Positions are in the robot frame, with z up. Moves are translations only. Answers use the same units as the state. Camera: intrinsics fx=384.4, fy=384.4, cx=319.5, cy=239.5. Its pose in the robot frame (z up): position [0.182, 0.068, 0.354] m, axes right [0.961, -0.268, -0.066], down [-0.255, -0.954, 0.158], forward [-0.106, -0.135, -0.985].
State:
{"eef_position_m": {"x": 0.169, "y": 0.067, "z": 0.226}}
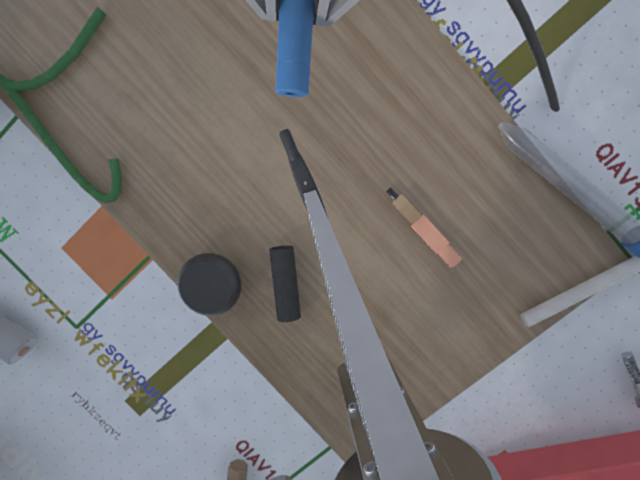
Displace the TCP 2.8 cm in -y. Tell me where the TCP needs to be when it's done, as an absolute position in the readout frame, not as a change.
{"x": 0.169, "y": 0.039, "z": 0.226}
